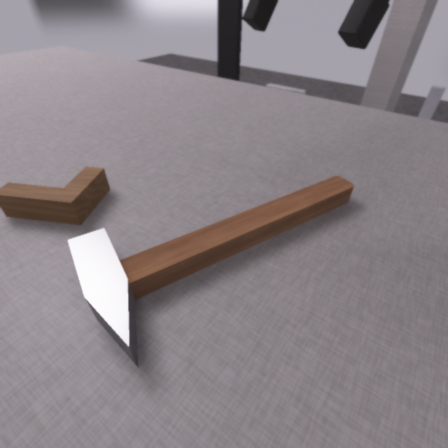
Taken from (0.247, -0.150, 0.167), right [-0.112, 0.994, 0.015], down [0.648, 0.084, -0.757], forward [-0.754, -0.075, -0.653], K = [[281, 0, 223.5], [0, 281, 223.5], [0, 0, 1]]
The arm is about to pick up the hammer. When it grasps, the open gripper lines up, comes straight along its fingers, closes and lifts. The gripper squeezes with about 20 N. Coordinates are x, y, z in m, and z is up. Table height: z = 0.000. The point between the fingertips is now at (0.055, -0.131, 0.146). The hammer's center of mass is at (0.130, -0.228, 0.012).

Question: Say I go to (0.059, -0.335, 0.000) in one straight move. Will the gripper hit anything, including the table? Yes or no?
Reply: Yes
